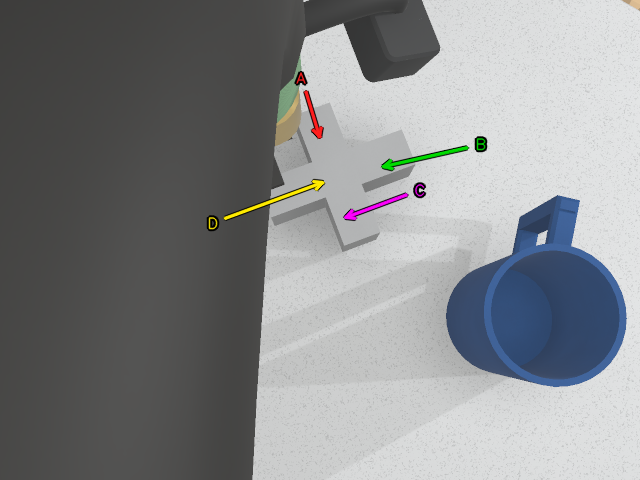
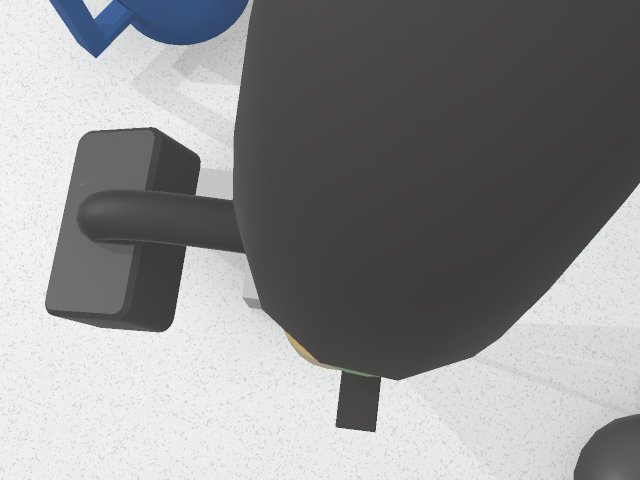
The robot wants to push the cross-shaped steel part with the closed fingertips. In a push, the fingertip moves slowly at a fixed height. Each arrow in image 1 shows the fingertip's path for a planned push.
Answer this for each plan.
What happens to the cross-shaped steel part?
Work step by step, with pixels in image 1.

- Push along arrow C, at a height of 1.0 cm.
Center of mass: [336, 179]
Path: [406, 195] to [345, 217]
Looking along the push, its line passes 2.4 cm left of the center of mass.
Pushing on the left turns it clockwise.
Answer: It slides, and turns clockwise by about 20° (seen from above).
